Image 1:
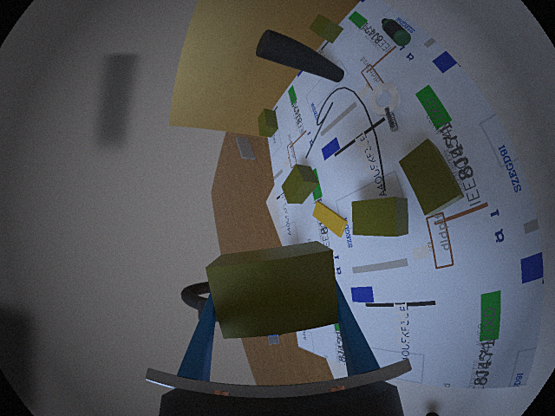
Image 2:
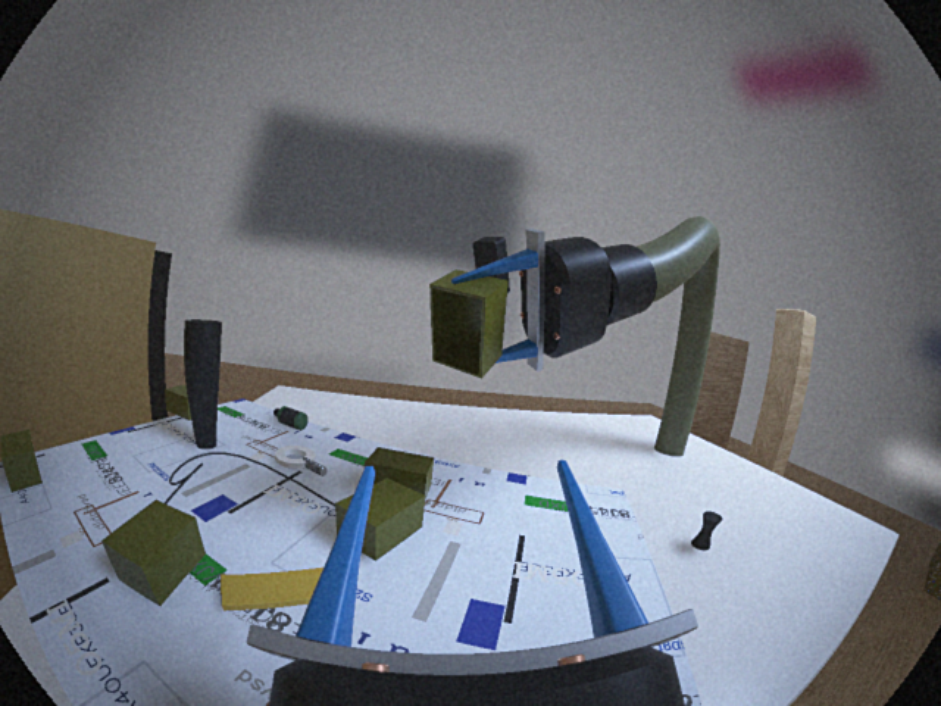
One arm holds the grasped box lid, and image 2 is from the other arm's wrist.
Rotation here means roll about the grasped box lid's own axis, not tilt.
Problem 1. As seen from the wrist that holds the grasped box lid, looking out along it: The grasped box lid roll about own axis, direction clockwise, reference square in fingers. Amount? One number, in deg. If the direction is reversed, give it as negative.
-6.6
